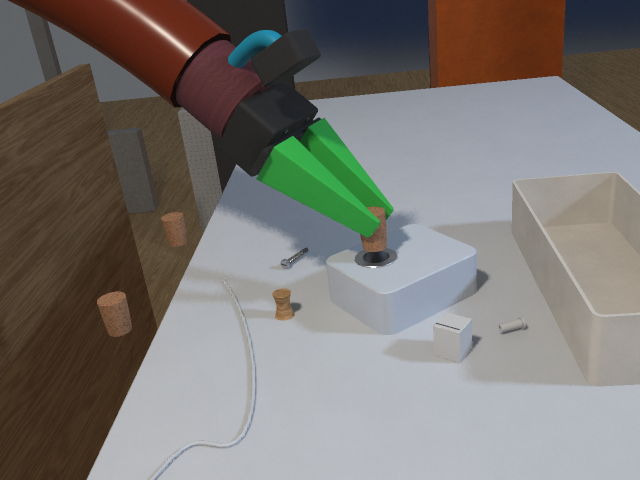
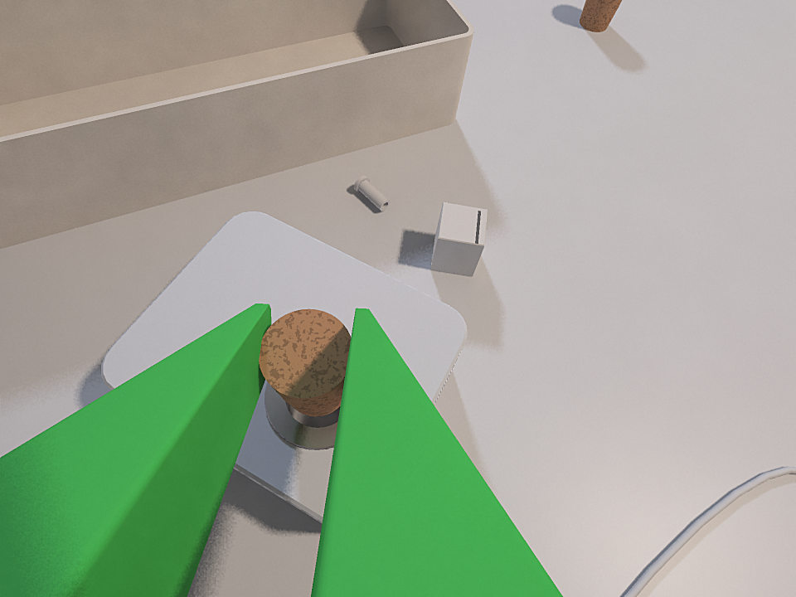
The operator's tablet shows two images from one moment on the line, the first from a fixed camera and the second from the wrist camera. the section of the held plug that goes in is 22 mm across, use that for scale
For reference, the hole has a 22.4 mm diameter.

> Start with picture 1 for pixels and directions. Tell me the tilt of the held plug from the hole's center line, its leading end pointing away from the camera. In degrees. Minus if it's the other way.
-2
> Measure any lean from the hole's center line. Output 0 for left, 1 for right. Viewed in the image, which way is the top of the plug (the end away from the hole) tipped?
0
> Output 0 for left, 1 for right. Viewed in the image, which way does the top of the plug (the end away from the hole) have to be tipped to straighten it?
1
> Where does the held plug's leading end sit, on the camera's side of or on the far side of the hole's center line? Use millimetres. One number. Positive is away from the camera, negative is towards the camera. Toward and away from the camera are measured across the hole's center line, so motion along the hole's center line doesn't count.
0
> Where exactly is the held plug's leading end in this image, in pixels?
[375, 246]
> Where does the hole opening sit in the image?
[375, 256]
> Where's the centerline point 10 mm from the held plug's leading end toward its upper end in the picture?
[373, 235]
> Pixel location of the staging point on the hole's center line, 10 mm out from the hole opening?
[375, 245]
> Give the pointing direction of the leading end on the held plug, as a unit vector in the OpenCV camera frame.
[0.15, 0.91, 0.40]
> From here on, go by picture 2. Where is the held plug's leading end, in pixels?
[317, 384]
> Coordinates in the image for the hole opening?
[320, 393]
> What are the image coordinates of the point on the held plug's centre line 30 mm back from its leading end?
[306, 352]
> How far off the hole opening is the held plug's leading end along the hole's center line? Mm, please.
9 mm
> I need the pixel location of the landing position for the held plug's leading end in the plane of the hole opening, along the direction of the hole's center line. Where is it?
[319, 393]
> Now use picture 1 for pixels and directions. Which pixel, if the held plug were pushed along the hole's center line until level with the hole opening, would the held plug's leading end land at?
[375, 256]
